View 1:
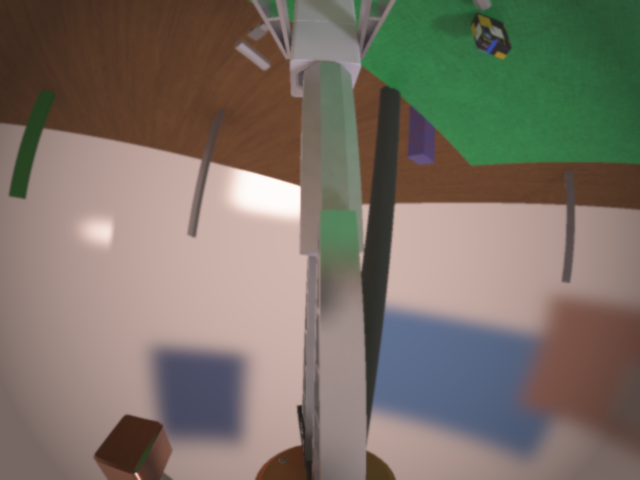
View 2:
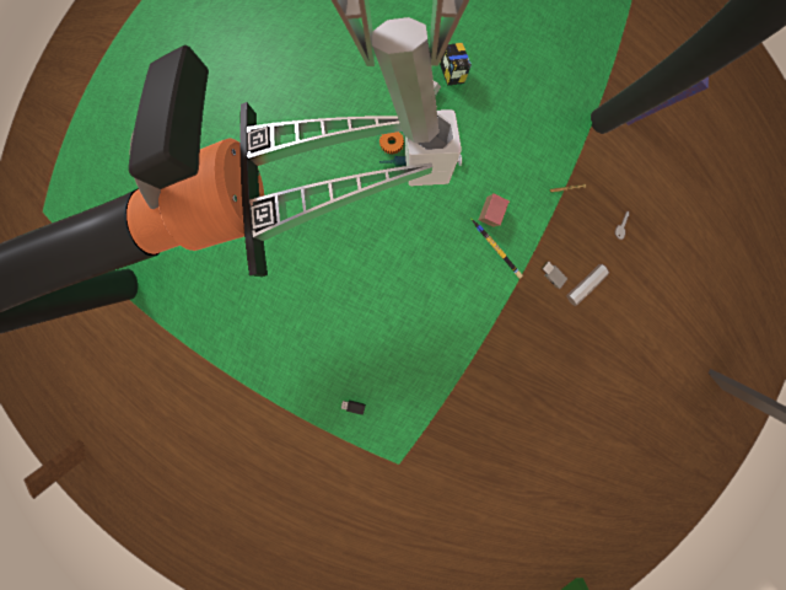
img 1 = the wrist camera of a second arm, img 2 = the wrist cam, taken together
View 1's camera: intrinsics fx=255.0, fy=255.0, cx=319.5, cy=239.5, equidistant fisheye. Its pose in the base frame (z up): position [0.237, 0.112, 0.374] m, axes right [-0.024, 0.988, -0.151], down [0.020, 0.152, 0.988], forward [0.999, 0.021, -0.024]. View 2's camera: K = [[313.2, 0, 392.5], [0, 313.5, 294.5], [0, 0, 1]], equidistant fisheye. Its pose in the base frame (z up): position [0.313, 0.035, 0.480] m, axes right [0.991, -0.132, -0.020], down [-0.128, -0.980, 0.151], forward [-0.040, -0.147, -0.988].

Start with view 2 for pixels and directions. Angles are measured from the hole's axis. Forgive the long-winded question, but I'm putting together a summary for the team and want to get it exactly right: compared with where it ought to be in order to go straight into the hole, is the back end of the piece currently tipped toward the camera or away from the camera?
Toward
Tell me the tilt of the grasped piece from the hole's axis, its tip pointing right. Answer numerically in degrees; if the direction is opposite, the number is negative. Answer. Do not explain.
8
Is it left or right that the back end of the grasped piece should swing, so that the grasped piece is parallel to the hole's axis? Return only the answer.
Right
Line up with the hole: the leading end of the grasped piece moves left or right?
Right
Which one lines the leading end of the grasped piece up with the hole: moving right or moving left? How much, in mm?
Right, 7.4 mm
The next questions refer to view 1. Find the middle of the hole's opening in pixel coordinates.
(323, 81)
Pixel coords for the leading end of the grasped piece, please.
(326, 78)
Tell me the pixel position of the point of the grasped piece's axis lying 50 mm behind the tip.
(329, 175)
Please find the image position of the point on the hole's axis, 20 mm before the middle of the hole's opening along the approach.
(323, 115)
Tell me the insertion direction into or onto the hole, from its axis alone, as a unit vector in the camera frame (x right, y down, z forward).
[0.00, -1.00, 0.02]
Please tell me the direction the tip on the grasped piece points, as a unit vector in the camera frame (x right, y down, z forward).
[-0.01, -0.99, 0.16]
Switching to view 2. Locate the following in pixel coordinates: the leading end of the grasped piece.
(420, 127)
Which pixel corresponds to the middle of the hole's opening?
(432, 131)
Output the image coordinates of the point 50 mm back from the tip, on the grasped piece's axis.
(409, 77)
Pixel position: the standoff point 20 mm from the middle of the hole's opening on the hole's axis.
(435, 114)
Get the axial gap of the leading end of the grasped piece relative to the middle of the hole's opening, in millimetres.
3.8 mm
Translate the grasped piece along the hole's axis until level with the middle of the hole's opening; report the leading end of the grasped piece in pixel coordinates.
(420, 130)
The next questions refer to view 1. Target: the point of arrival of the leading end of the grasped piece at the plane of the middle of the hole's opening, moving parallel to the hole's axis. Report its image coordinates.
(326, 72)
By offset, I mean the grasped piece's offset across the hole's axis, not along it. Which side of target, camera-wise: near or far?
Near.
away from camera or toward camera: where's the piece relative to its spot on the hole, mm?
toward camera, 7.3 mm
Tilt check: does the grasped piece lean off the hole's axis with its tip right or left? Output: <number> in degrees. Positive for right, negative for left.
-1
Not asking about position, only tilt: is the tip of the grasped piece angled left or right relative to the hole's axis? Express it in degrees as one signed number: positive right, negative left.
-1
